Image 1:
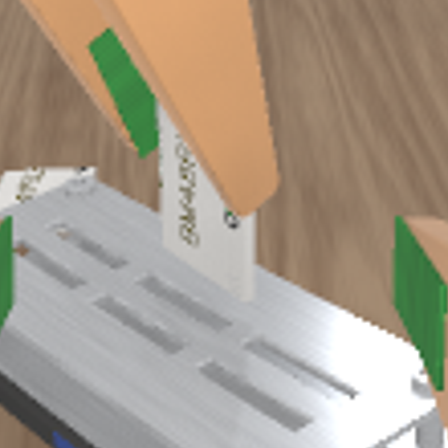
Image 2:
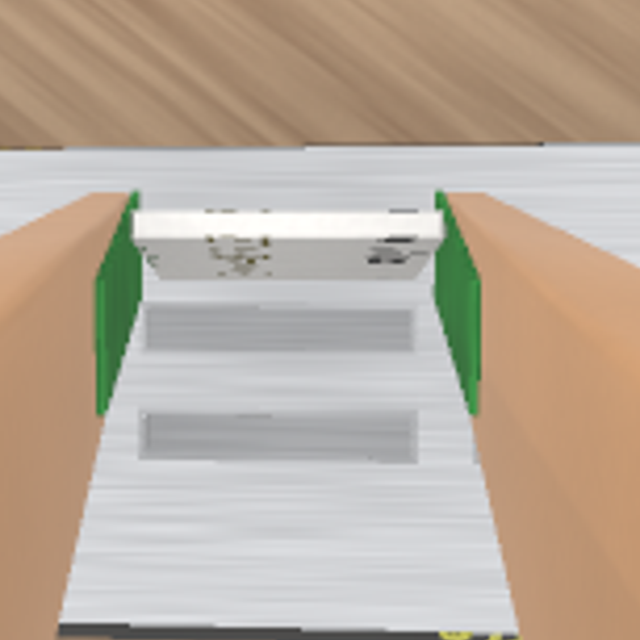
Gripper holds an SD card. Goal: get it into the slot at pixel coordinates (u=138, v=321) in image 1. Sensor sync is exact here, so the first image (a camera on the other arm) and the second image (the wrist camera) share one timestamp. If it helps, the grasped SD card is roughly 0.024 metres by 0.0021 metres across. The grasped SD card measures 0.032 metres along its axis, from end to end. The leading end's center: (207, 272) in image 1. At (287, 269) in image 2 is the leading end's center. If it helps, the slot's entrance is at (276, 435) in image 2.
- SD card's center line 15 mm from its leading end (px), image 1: (205, 204)
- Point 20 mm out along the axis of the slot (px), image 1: (125, 224)
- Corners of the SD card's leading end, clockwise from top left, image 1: (162, 247), (171, 243), (254, 299), (245, 304)
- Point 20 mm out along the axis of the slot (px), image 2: (247, 432)
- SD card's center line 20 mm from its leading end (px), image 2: (287, 243)
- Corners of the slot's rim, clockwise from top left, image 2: (144, 413), (411, 416), (411, 457), (143, 454)
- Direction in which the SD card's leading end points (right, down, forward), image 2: [0.00, 0.22, 0.98]
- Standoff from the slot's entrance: 4.1 mm
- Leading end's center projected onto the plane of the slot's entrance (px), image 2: (292, 274)
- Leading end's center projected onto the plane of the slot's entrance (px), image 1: (209, 291)

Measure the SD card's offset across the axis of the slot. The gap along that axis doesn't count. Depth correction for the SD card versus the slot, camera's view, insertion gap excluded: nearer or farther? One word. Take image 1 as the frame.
nearer

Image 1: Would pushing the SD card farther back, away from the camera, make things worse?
Yes

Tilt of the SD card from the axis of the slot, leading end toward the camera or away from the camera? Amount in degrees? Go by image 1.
5.5° away

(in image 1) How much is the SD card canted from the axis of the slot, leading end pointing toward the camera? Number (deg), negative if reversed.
-5.5

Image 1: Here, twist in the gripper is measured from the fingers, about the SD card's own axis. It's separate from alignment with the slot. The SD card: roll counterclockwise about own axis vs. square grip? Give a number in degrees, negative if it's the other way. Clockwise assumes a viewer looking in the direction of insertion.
0.0

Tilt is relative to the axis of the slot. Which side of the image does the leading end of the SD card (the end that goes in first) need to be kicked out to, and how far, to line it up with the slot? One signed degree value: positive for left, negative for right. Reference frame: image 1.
-3.8°

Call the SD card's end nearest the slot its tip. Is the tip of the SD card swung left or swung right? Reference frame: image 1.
It's swung left.

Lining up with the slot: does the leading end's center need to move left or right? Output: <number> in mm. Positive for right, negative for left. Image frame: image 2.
-1.6
